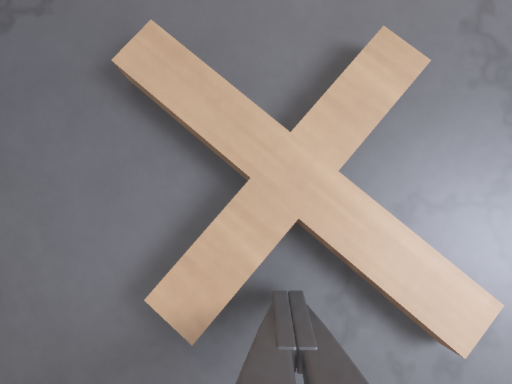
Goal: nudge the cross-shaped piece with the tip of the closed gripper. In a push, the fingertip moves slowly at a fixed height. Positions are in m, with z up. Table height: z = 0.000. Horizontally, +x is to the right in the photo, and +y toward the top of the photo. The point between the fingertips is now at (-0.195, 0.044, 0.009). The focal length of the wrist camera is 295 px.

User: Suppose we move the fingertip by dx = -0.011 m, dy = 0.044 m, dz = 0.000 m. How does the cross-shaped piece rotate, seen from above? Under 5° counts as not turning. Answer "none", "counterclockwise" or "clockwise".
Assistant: clockwise

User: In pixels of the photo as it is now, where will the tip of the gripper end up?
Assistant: (258, 182)

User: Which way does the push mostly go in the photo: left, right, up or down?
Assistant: up

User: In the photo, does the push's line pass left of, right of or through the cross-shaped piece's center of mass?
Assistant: Left of it
